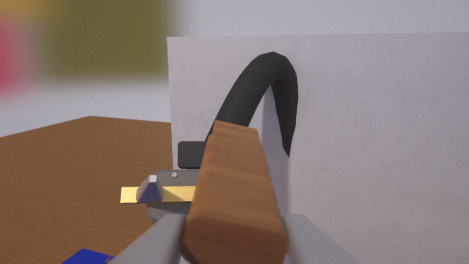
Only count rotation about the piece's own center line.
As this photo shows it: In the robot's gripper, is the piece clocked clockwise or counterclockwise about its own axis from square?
clockwise
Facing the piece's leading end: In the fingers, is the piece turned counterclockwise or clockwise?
counterclockwise
